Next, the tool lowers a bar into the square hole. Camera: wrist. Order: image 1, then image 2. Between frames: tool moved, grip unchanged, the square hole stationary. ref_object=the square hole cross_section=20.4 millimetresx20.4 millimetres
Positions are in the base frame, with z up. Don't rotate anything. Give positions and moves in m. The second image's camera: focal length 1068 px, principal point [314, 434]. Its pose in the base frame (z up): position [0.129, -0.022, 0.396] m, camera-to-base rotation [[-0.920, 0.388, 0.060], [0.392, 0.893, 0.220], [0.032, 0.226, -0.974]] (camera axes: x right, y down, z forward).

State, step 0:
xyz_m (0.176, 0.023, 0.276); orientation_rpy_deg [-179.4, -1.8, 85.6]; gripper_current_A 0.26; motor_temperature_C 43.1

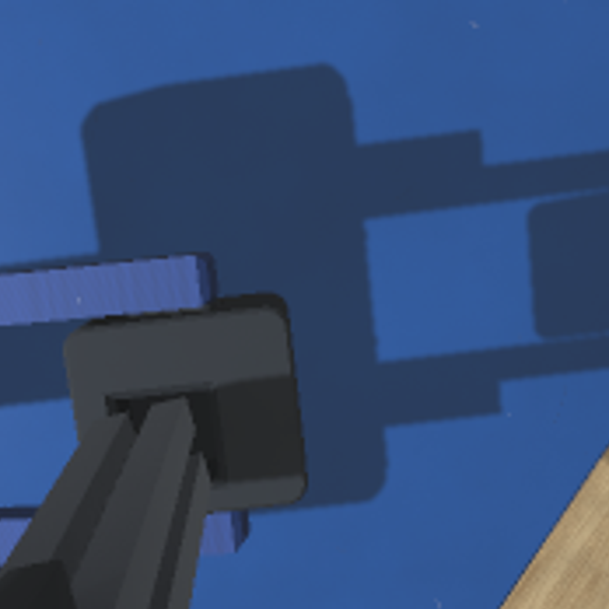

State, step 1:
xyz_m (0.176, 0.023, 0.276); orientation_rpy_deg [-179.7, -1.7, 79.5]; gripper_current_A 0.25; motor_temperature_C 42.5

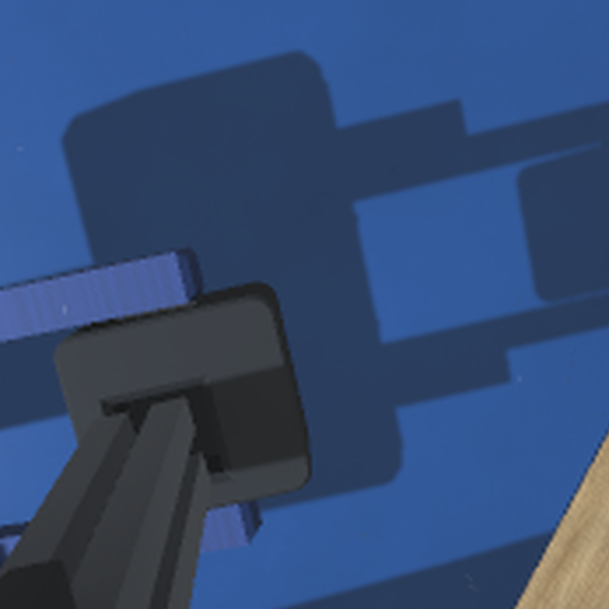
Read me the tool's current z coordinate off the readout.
0.276

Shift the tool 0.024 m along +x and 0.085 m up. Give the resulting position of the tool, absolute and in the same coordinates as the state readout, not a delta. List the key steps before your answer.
Now at (0.176, 0.023, 0.276)
Move by (0.024, 0.000, 0.085)
x: 0.176 + 0.024 = 0.200
y: 0.023 + 0.000 = 0.023
z: 0.276 + 0.085 = 0.361
Final answer: (0.200, 0.023, 0.361)

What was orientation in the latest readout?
[-179.7, -1.7, 79.5]
